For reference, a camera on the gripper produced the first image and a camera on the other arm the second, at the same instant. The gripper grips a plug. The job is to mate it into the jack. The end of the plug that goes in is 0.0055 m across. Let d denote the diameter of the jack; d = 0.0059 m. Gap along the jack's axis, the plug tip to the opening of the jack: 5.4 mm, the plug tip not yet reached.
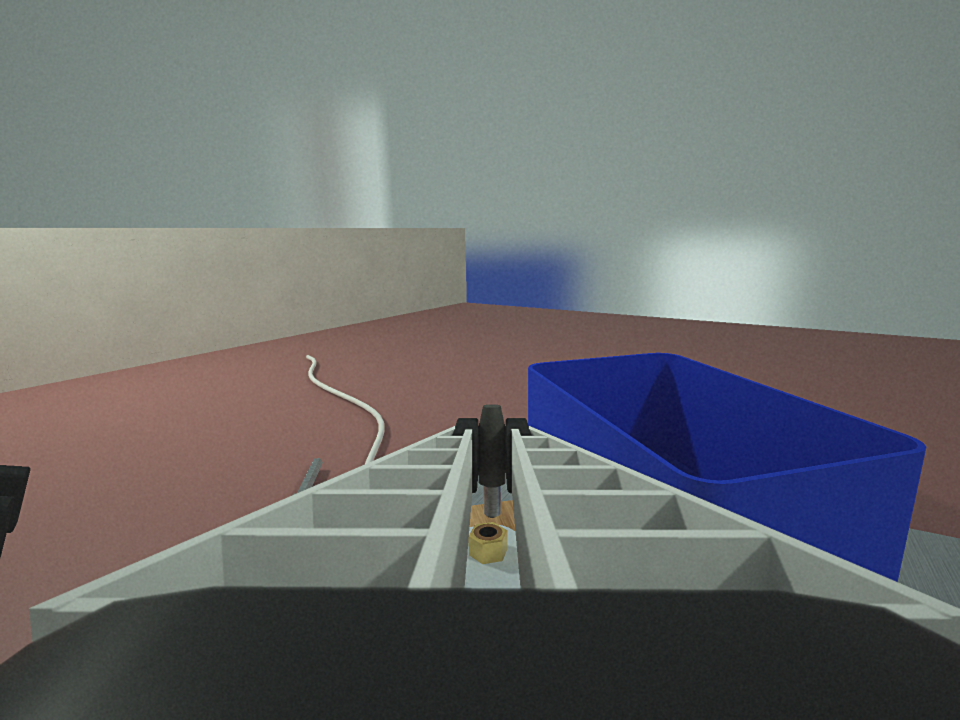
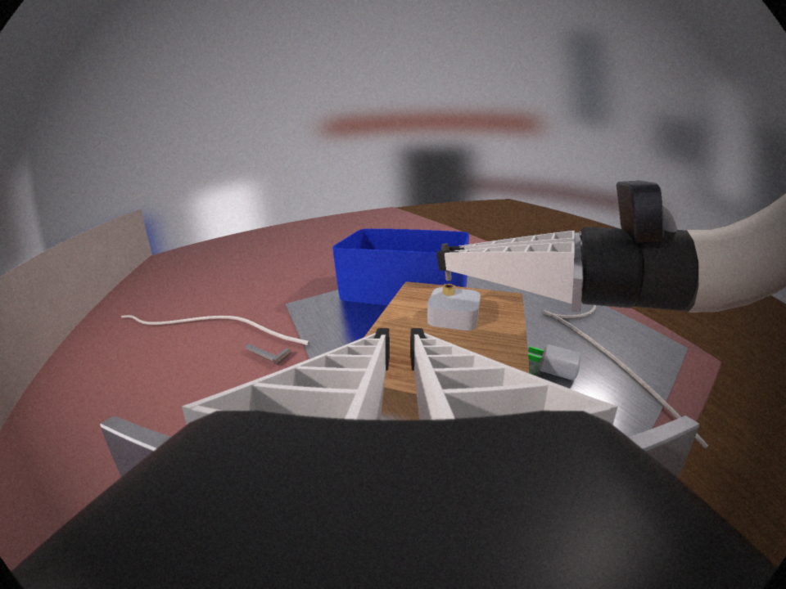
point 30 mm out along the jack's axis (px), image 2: (449, 256)

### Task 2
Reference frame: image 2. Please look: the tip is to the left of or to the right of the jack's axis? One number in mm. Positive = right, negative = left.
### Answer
-0.1
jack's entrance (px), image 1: (488, 531)
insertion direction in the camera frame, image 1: [0.02, 0.97, 0.24]
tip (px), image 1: (492, 515)

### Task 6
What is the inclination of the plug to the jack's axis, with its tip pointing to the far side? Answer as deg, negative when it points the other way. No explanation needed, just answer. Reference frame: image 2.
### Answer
-4

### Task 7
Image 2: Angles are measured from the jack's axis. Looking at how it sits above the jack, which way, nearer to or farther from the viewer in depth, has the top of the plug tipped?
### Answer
Away from the viewer
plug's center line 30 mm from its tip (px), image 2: (445, 250)

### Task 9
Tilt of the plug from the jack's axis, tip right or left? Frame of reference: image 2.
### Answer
right

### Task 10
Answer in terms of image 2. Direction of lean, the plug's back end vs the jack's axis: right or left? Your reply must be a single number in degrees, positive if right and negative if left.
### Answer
-7

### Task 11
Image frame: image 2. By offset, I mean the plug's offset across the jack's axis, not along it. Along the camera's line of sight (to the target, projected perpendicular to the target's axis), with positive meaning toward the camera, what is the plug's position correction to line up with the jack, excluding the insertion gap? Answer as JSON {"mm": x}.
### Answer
{"mm": 1.6}

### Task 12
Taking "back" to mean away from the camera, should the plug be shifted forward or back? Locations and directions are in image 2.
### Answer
forward
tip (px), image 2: (448, 280)
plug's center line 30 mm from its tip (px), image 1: (491, 423)
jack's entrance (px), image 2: (448, 286)
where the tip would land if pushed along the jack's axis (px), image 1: (492, 530)
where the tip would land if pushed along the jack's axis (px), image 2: (448, 285)
